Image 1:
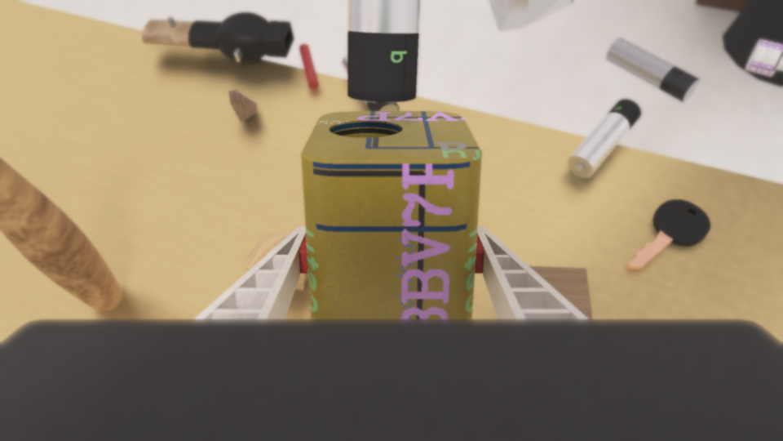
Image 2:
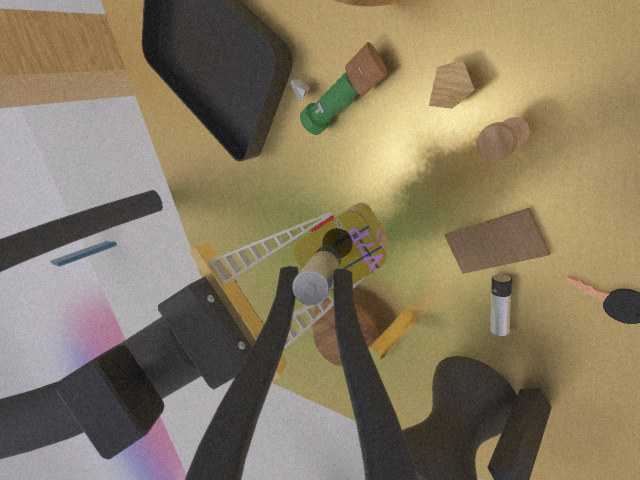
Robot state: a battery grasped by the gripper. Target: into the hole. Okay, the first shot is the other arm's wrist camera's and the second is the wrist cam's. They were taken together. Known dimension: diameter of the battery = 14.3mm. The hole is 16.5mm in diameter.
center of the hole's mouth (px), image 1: (366, 128)
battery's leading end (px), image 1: (381, 97)
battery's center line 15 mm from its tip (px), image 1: (383, 21)
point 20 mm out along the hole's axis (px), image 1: (364, 35)
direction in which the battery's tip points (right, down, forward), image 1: [-0.03, 0.94, 0.35]
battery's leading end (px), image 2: (327, 258)
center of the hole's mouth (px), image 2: (337, 243)
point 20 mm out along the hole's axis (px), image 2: (331, 250)
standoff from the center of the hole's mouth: 0.82 cm
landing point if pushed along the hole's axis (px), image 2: (330, 255)
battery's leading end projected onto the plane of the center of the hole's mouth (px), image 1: (382, 136)
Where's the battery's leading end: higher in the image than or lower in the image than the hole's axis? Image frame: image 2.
lower
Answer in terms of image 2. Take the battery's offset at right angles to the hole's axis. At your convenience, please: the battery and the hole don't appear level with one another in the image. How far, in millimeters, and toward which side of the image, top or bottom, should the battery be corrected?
Toward the top, 7.0 mm
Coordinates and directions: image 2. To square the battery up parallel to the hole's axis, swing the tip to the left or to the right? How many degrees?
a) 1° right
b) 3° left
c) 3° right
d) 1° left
c
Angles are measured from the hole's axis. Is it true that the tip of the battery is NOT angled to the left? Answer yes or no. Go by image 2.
no
